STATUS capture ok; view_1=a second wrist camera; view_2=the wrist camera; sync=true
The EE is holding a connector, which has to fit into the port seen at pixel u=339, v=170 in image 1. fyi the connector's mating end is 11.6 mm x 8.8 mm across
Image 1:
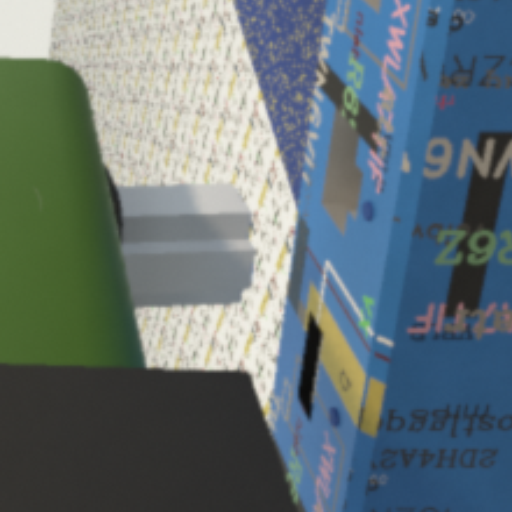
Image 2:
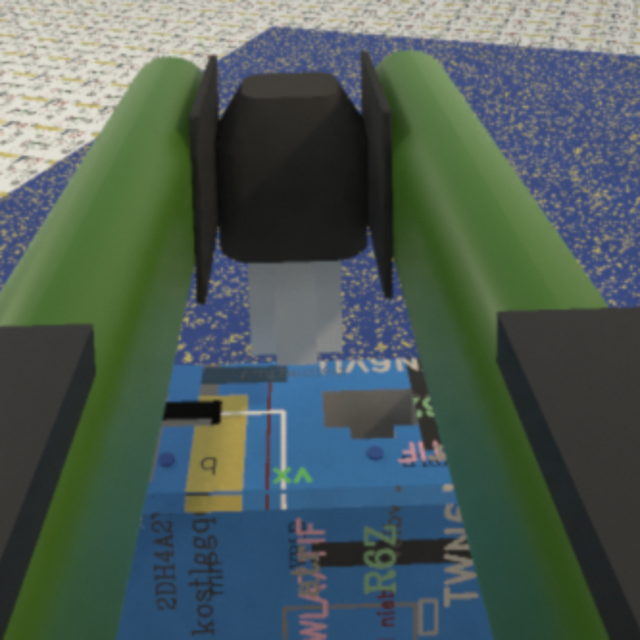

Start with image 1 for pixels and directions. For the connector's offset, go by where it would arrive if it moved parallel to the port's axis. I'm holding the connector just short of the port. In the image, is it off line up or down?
down

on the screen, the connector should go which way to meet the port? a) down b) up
b

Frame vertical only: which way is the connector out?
Toward the bottom

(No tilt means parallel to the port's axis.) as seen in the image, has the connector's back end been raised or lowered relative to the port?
it's been lowered.

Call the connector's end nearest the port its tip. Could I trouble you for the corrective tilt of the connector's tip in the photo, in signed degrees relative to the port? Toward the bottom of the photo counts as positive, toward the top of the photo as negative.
+2°

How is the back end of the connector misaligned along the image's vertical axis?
Tilted down

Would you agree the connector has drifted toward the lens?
No

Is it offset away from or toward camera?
Away

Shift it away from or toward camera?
Toward

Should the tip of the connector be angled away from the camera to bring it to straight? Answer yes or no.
no
